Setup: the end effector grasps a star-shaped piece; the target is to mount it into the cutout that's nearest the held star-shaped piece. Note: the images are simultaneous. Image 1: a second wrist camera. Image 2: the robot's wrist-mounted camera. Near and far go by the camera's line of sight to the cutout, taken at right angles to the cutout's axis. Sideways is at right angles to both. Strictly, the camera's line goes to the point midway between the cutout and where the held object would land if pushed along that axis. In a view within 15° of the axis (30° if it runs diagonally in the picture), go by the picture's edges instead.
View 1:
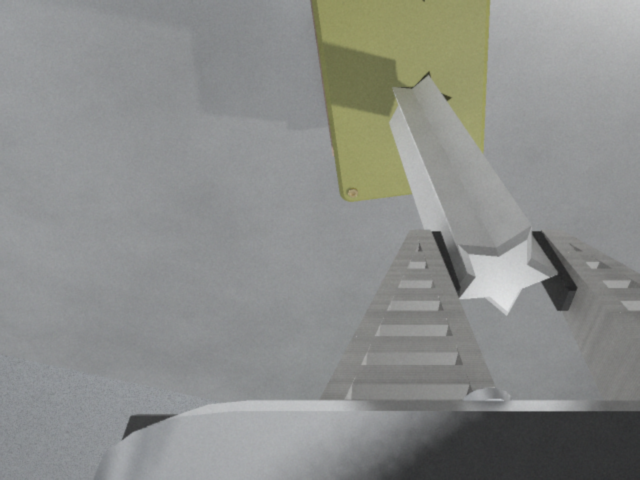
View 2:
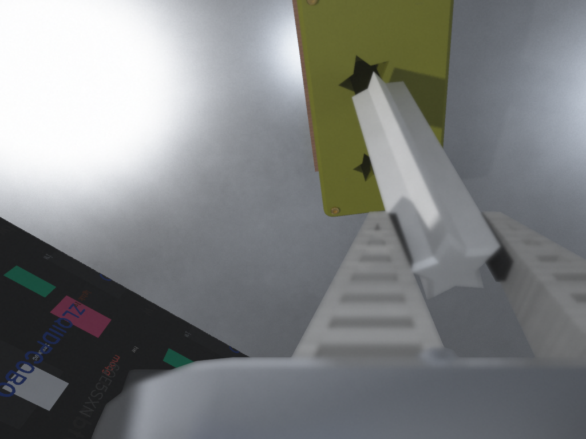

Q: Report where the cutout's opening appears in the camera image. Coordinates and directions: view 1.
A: (420, 102)
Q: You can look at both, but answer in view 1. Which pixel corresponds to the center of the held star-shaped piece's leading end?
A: (415, 104)
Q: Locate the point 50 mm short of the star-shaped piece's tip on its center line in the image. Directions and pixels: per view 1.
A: (446, 166)
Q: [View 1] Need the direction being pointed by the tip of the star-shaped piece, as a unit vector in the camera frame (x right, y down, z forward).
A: [0.00, -0.55, 0.84]
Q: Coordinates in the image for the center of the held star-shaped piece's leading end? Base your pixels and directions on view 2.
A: (378, 96)
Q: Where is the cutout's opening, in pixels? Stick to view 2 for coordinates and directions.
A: (366, 81)
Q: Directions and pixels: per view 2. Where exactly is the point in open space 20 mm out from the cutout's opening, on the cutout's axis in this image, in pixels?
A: (374, 99)
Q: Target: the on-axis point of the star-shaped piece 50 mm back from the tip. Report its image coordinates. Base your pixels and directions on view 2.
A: (406, 161)
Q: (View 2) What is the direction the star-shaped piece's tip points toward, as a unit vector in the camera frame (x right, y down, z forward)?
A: [0.00, -0.62, 0.79]
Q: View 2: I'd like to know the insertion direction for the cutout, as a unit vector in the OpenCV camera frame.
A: [0.00, -0.60, 0.80]
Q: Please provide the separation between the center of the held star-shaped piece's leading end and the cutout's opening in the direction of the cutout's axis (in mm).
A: 10 mm
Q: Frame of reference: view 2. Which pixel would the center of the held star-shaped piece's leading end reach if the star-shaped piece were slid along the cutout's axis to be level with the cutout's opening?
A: (374, 87)
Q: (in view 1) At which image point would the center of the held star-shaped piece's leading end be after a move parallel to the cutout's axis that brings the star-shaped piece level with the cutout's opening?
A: (410, 94)
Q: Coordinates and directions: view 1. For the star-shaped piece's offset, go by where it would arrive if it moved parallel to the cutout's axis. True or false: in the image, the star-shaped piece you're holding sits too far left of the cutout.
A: True
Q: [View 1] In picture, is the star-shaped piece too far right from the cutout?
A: No
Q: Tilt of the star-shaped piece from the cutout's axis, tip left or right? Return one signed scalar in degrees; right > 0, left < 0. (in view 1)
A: -1
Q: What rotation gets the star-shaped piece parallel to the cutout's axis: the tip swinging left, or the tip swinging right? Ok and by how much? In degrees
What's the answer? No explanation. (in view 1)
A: right, 1°
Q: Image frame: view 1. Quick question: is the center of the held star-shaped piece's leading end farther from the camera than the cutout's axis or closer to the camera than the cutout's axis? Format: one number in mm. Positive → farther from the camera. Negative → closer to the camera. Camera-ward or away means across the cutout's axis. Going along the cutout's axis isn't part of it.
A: -4
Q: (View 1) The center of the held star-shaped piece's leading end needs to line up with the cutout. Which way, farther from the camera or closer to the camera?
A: farther
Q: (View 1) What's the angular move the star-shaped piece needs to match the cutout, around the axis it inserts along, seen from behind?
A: 8 degrees counterclockwise
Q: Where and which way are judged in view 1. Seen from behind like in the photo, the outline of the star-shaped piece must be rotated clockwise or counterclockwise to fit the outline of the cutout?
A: counterclockwise
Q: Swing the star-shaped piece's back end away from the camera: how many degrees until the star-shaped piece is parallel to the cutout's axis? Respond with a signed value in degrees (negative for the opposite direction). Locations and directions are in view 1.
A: 1
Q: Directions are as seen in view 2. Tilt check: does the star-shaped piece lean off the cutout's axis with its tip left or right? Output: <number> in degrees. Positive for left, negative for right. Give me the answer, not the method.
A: -1
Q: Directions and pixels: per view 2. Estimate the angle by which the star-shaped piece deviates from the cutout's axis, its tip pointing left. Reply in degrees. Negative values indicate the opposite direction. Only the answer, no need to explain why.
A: -1
